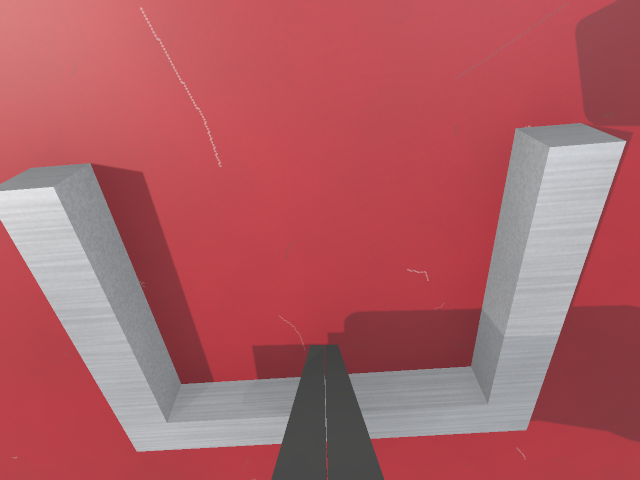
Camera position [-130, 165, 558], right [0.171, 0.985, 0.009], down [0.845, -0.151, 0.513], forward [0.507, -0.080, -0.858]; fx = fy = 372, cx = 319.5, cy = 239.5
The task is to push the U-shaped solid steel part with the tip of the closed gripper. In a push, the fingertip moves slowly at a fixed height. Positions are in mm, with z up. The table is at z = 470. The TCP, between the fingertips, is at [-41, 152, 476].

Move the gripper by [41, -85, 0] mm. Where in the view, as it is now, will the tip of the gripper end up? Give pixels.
[126, 453]

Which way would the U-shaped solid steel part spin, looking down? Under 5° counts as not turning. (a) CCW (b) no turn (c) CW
a

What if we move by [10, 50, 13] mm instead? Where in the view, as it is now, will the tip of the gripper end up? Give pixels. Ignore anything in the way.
[502, 390]

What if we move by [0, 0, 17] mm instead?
[325, 400]
